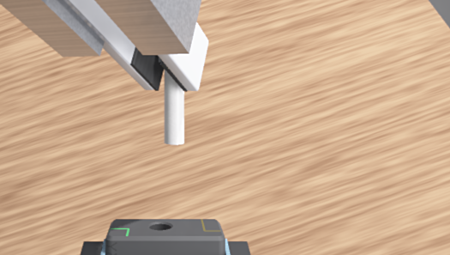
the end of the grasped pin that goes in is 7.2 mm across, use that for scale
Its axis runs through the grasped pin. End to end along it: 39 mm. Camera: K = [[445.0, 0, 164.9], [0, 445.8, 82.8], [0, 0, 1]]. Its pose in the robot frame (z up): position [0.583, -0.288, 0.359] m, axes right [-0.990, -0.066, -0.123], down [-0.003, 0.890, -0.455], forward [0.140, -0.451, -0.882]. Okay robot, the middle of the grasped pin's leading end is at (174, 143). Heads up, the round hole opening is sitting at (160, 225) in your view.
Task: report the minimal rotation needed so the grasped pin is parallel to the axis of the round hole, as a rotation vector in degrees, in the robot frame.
[0, 0, 0]
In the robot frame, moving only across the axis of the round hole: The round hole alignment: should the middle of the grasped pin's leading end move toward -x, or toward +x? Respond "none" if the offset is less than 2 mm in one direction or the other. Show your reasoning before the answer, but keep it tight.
Move to the right ≈ -4.8 mm, along [-0.99, -0.06, -0.12]
Move away from the viewer ≈ -10.4 mm, along [0.14, -0.47, -0.87]
x: -4.8 × -0.99 + -10.4 × 0.14 = 3.3 mm
=> +x
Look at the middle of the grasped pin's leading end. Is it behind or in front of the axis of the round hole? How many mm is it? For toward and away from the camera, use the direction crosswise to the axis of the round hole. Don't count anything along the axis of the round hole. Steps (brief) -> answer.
Tip at (174, 143), round hole at (160, 225)
Gap along the axis ≈ 26.5 mm
Pushed straight in, it lands at (173, 216)
Its miss has a component of 9.8 px away from the viewer
Scale that way ≈ 0.94 px/mm
Offset = 9.8 / 0.94 = 10.4 mm
=> behind, 10.4 mm
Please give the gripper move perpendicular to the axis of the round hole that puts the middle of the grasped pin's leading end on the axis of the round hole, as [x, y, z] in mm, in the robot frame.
[3.3, 5.2, 9.6]
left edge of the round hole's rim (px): (149, 225)
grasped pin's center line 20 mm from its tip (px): (174, 87)
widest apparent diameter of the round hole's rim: 22 px
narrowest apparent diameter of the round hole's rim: 8 px
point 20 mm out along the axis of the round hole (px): (160, 166)
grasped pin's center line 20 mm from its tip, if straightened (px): (174, 87)
